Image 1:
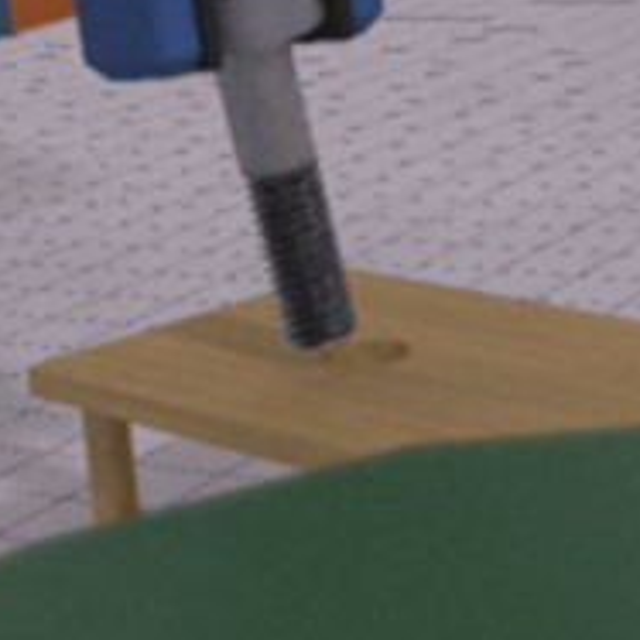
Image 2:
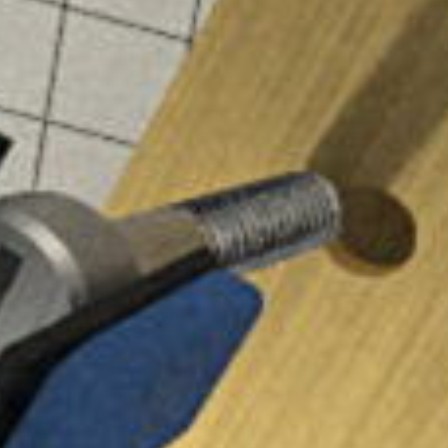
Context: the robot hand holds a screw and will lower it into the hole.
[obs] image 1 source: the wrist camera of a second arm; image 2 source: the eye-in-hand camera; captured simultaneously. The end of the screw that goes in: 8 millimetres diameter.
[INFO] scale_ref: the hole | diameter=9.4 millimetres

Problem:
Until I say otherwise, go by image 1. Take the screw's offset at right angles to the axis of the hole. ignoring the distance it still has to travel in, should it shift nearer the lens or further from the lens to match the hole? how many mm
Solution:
further from the lens, 3 mm

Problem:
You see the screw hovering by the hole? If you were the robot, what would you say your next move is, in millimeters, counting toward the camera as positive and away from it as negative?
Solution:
-3 mm

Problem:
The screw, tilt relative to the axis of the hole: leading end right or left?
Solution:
right

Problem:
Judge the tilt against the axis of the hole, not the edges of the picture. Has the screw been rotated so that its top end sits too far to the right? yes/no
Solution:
no

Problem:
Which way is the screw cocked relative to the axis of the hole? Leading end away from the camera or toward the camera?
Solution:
away

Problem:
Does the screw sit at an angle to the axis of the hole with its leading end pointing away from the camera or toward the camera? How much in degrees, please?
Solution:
away, 6°

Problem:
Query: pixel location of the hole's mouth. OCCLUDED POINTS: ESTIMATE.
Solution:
(365, 353)

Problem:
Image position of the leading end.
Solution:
(321, 337)

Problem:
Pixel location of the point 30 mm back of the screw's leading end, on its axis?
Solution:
(251, 54)

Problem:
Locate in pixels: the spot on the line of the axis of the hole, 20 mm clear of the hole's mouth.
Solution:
(349, 160)

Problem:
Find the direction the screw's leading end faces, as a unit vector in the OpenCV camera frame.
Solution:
[0.24, 0.90, 0.37]

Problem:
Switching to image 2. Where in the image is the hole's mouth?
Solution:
(368, 232)

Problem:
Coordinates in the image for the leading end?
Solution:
(304, 210)

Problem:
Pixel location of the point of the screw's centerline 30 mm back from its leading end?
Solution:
(70, 283)

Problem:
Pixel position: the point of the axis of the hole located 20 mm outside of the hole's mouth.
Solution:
(275, 303)

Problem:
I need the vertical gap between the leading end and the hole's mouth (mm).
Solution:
3 mm

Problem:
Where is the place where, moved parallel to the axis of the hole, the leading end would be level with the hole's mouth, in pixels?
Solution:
(318, 201)

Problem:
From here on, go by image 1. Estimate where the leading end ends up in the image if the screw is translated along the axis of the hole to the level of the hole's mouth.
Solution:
(324, 366)
